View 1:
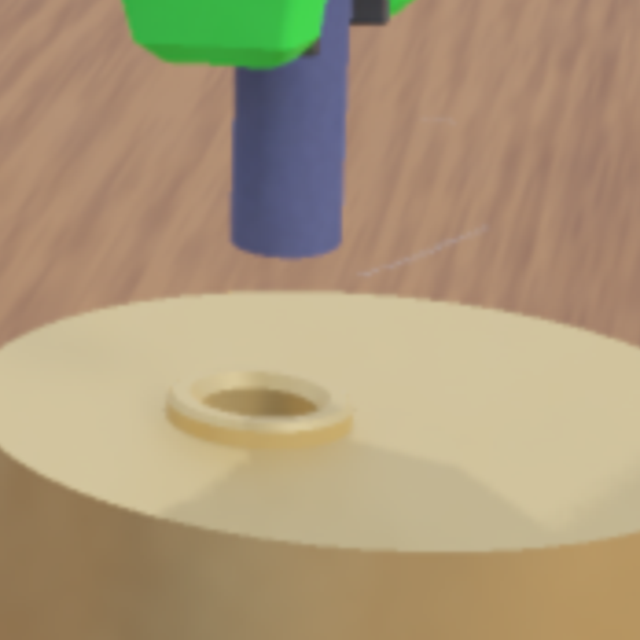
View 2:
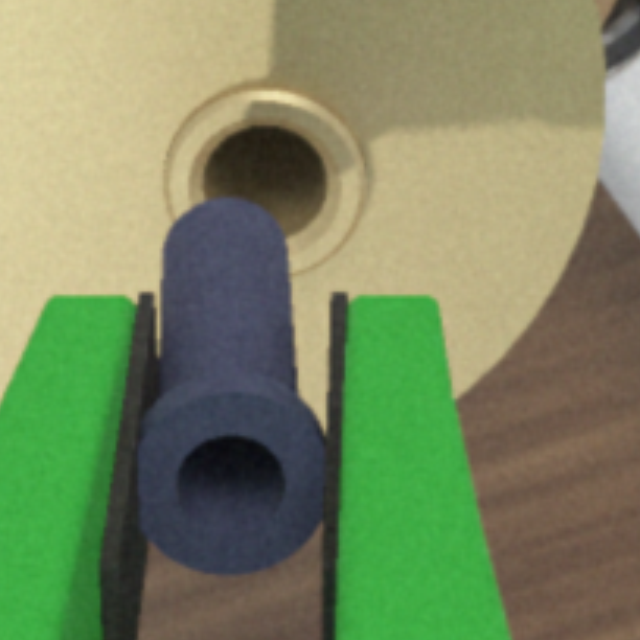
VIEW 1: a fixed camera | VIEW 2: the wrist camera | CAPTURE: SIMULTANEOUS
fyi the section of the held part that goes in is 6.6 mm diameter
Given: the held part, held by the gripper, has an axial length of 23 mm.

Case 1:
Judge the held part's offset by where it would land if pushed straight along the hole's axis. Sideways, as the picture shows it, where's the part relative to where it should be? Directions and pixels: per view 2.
Too far left
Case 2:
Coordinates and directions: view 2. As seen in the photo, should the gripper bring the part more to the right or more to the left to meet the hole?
It should bring it more to the right.
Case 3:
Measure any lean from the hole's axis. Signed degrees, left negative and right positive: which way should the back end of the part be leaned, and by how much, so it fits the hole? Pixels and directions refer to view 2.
-3.7°
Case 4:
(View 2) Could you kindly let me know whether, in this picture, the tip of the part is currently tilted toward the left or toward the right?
The tip is tilted toward the left.
